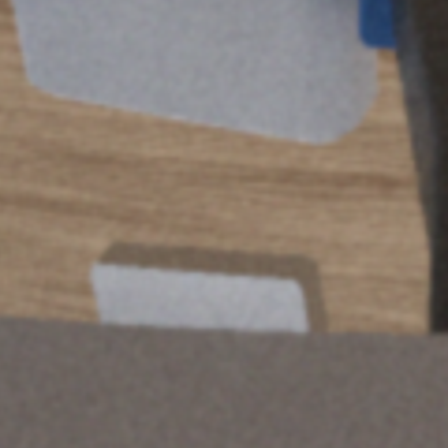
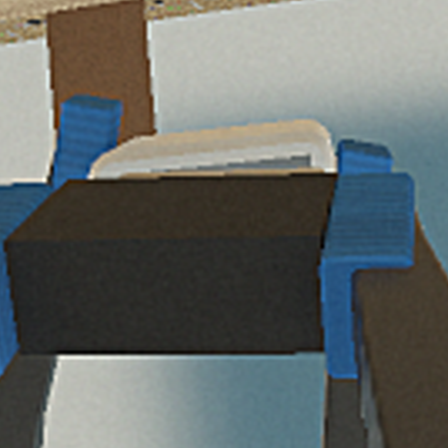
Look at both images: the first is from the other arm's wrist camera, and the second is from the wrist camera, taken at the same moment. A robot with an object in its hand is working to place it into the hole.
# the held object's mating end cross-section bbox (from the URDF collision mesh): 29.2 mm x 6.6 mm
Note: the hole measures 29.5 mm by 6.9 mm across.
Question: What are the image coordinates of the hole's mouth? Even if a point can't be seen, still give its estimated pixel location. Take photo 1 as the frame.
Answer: (183, 91)
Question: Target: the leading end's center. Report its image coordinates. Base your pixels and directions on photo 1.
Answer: (200, 260)
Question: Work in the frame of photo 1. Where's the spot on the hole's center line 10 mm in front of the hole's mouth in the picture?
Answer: (193, 162)
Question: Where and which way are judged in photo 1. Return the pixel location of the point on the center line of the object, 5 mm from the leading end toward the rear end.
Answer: (206, 293)
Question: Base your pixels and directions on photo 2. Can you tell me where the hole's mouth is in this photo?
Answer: (223, 184)
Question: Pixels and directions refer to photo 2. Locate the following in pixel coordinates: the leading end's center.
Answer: (224, 191)
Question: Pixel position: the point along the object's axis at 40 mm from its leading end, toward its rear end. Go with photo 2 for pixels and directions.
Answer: (165, 292)
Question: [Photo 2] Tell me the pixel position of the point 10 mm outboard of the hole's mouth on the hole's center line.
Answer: (219, 191)
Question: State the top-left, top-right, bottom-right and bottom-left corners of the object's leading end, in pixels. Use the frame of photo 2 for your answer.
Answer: (127, 172), (320, 167), (323, 210), (131, 214)
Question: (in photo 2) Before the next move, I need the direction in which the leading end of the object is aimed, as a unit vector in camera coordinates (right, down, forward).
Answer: [-0.01, -0.27, 0.96]
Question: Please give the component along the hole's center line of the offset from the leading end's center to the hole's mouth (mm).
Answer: 27 mm
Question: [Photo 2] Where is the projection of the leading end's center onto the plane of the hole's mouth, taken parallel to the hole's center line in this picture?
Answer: (235, 172)
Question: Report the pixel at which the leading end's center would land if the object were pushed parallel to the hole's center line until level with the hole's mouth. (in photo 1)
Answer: (173, 80)
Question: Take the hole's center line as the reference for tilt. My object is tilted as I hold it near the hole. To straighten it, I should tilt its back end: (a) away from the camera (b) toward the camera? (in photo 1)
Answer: a
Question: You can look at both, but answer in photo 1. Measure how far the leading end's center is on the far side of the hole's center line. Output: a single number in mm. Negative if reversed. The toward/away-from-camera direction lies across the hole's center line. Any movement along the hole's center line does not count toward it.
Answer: 3
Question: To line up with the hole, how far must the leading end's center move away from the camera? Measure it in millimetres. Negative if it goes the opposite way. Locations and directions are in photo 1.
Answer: -3
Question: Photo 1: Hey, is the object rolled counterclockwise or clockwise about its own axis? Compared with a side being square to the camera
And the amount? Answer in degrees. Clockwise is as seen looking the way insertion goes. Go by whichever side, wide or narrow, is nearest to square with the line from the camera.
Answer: Counterclockwise, 28 deg
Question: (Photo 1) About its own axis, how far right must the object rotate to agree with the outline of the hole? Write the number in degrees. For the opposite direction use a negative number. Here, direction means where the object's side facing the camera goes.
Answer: -3
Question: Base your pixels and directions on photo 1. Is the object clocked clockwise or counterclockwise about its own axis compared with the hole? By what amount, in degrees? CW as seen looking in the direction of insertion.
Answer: Clockwise, 3 deg
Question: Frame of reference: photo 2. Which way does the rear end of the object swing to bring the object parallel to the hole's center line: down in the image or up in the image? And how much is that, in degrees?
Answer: Up, 10 deg
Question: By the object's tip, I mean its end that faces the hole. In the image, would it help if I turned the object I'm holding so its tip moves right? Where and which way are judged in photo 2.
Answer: No
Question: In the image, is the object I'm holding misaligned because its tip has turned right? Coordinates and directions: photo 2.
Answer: Yes
